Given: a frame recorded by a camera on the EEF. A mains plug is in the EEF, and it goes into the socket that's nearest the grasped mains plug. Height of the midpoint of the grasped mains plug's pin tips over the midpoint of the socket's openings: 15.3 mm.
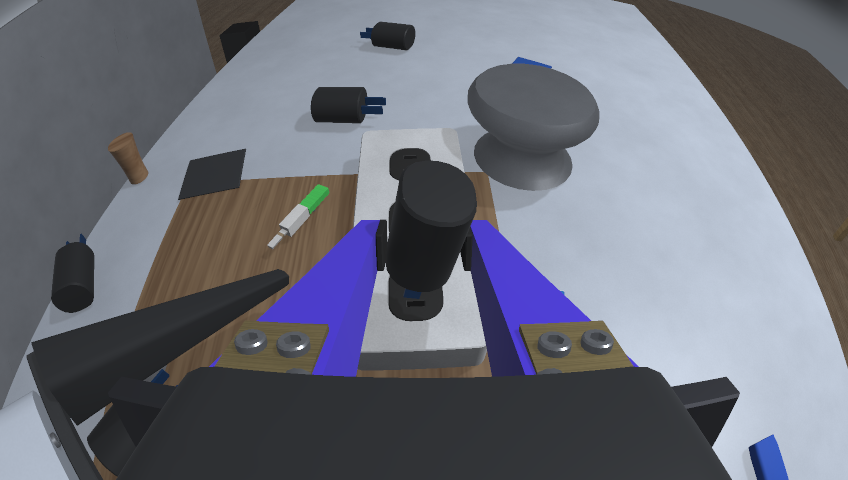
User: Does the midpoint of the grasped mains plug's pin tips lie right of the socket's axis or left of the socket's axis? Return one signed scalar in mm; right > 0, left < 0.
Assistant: -1.4
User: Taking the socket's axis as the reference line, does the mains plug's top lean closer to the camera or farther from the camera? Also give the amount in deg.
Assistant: 0°
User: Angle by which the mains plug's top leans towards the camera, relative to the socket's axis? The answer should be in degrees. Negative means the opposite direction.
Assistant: 0
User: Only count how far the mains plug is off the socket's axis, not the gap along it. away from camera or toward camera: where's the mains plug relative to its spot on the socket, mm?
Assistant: toward camera, 6.3 mm
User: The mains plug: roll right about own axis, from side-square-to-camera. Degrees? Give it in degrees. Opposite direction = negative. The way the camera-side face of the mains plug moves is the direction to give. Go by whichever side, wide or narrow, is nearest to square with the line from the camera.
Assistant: 12
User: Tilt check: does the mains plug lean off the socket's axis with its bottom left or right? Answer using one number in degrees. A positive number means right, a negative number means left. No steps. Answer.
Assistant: -11
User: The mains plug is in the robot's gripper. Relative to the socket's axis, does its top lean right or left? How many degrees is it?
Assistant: right, 11°
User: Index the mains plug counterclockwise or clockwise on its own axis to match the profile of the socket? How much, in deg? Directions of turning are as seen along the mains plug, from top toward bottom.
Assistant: counterclockwise, 3°
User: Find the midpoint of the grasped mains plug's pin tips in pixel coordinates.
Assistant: [411, 283]
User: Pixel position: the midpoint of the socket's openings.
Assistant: [415, 291]
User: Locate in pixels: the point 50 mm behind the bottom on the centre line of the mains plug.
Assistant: [437, 194]
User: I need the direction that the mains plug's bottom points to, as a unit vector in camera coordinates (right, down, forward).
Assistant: [-0.18, 0.64, 0.75]
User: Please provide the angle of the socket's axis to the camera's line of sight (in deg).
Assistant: 33°
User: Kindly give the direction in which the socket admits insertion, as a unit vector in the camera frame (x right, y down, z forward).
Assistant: [0.00, 0.64, 0.77]
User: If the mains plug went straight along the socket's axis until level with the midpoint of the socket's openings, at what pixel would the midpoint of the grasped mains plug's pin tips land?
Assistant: [412, 303]
